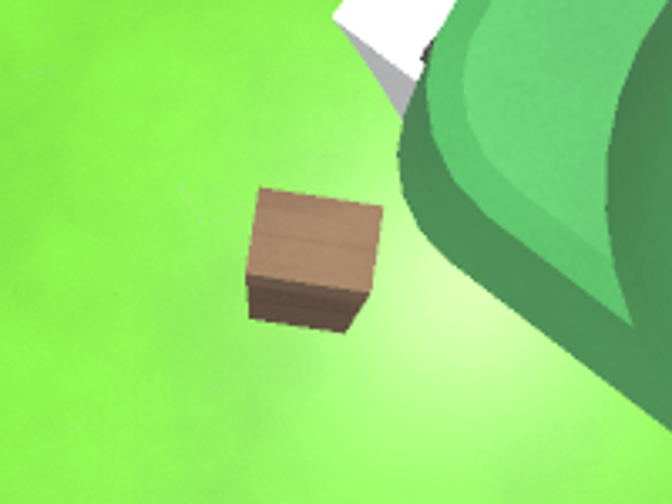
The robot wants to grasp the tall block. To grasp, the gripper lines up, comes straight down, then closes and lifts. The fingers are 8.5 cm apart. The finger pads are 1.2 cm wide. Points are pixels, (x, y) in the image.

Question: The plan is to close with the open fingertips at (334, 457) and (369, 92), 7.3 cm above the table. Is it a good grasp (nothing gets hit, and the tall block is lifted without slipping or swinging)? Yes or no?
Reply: Yes
